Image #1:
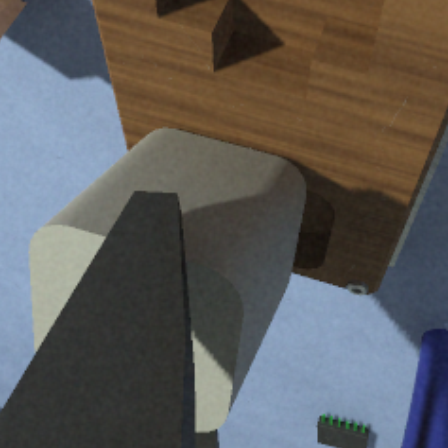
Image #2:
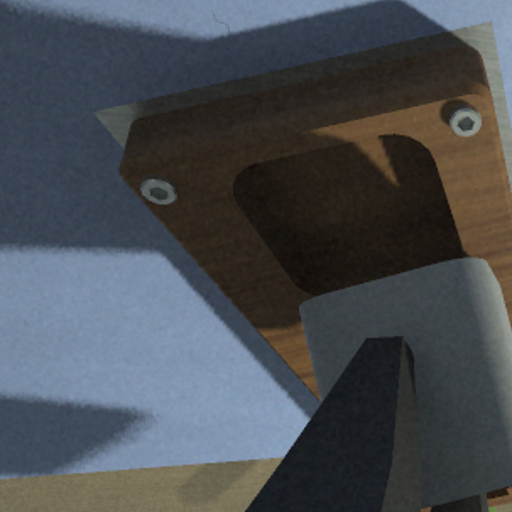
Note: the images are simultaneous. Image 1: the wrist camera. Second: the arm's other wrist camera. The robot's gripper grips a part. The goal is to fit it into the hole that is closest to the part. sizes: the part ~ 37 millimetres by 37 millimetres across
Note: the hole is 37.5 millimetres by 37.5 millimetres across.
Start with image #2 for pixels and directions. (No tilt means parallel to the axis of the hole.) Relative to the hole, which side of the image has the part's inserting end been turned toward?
Left
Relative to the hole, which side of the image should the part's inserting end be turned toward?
Right
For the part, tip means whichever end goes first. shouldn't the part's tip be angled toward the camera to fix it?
no
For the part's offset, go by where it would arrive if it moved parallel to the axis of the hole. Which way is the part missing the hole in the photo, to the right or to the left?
It's missing it to the right.
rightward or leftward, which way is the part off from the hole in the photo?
rightward
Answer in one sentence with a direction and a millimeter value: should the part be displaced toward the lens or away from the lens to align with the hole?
It should be displaced 10.7 mm toward the lens.
